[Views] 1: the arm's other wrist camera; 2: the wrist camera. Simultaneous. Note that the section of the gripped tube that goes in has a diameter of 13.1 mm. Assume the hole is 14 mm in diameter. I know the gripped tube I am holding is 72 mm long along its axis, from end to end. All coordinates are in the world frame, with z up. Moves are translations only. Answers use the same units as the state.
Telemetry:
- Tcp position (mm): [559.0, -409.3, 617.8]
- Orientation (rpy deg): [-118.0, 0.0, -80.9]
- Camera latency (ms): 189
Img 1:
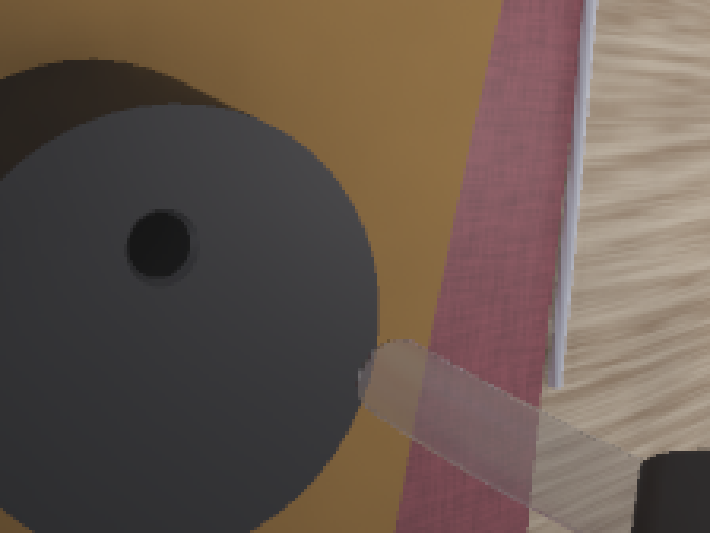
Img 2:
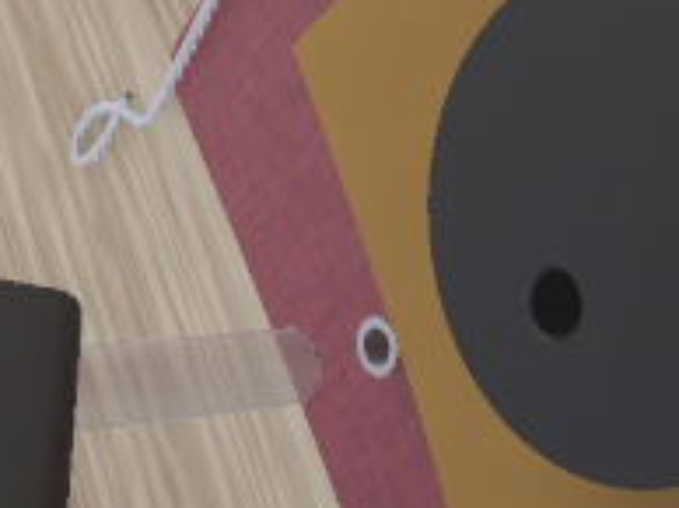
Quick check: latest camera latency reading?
189 ms
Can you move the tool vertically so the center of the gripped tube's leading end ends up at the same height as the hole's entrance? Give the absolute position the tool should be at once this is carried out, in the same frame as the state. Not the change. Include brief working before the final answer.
Now at [559.0, -409.3, 617.8]
Move by [0.0, 0.0, -66.8]
x: 559.0 + 0.0 = 559.0
y: -409.3 + 0.0 = -409.3
z: 617.8 - 66.8 = 551.0
Answer: [559.0, -409.3, 551.0]
